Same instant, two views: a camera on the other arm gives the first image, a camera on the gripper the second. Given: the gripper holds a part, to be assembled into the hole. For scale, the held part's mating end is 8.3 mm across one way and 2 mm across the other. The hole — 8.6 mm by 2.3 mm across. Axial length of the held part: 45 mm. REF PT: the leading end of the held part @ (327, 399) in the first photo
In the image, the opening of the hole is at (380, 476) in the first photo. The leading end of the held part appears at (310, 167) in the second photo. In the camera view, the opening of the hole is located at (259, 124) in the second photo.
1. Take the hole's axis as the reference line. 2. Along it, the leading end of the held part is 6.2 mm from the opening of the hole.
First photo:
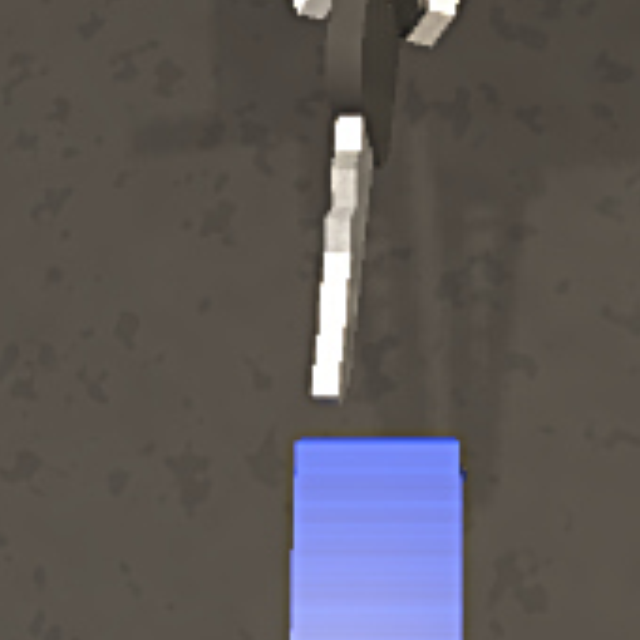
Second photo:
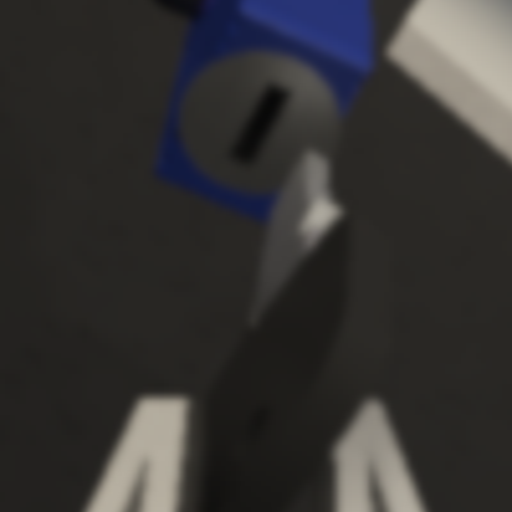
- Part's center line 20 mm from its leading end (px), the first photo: (350, 181)
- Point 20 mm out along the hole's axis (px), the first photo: (381, 259)
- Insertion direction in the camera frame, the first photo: [0.00, 0.94, -0.33]
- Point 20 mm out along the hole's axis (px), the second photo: (245, 252)
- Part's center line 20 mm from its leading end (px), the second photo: (294, 279)
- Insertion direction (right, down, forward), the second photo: [0.01, -0.51, 0.86]
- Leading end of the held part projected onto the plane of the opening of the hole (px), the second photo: (311, 131)
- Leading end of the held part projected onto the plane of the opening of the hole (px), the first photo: (325, 470)
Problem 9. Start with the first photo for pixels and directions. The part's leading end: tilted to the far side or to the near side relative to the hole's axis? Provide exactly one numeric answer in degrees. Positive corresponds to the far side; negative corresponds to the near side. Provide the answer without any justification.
6
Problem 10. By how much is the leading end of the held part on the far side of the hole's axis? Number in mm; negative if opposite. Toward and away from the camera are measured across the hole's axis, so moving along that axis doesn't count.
-1.3
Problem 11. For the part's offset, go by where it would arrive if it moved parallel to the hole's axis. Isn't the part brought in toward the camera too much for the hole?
Yes
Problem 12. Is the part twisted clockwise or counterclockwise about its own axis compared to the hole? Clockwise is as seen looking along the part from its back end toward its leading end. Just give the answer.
Clockwise
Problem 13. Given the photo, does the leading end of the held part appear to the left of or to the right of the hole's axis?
Left
